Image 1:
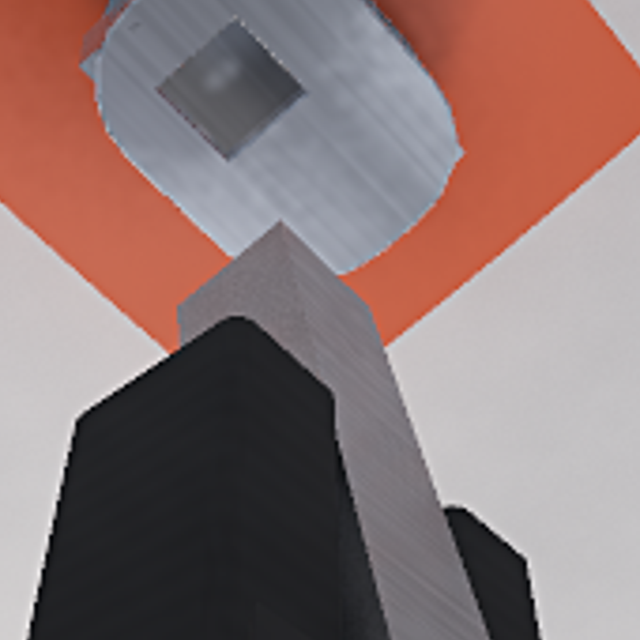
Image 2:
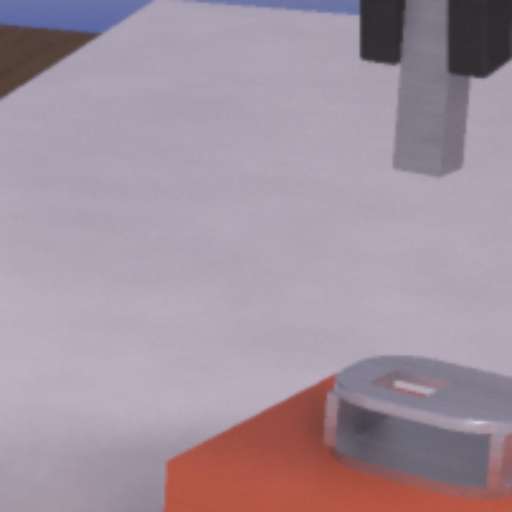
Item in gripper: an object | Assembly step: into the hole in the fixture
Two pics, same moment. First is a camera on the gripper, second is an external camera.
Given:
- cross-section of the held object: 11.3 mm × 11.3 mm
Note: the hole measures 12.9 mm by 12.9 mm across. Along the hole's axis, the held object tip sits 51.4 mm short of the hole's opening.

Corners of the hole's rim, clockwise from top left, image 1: (157, 89), (236, 19), (306, 92), (228, 160)
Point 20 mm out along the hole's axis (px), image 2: (417, 300)
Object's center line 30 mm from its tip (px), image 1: (327, 547)
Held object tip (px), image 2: (427, 168)
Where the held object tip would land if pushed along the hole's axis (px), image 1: (228, 94)
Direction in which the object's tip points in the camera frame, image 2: [0.00, 0.96, 0.29]
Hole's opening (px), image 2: (410, 382)
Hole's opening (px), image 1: (232, 91)
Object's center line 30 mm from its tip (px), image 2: (438, 37)
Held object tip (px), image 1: (274, 307)
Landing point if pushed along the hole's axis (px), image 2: (409, 383)

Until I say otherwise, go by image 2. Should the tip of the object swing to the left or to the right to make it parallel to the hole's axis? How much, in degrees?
0 deg
